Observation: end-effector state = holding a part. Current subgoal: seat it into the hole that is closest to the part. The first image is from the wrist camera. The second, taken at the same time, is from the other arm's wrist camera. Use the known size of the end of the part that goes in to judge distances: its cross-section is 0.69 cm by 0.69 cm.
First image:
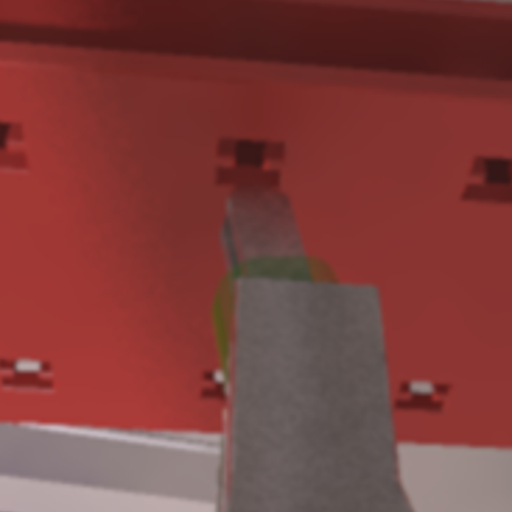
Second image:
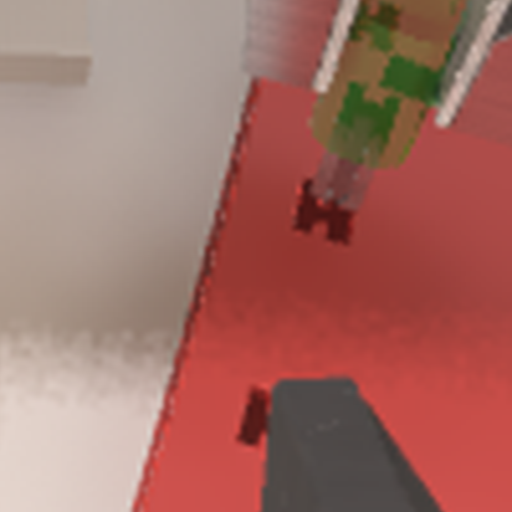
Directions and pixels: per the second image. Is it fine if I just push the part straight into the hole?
Not yet. Tilt the part's tail end 12° toward the bottom of the picture, pivoting on its tip. Roll it 6° counterclockwise, as seen from its tail end. Then guide it straight in.
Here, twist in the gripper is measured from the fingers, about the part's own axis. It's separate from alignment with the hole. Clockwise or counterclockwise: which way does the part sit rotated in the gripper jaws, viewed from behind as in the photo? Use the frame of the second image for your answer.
Clockwise
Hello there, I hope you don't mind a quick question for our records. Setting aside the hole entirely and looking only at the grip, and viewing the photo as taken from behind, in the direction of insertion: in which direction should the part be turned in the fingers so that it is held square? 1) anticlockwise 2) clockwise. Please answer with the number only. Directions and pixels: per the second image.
1
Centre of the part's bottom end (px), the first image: (248, 195)
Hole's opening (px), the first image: (249, 164)
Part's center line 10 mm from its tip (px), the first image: (264, 257)
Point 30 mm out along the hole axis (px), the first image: (241, 372)
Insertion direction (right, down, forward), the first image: [0.00, -0.73, 0.68]
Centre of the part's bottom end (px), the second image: (335, 195)
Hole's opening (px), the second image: (326, 210)
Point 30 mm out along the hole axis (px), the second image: (384, 113)
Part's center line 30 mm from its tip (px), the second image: (393, 51)
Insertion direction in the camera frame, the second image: [-0.03, 0.41, 0.91]
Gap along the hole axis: 5.1 mm
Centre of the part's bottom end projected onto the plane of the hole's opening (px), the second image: (326, 210)
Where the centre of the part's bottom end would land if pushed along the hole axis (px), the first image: (249, 164)
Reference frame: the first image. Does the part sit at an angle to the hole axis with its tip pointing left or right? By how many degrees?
Left, 11°
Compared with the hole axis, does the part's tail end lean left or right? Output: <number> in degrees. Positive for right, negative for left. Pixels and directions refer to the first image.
11
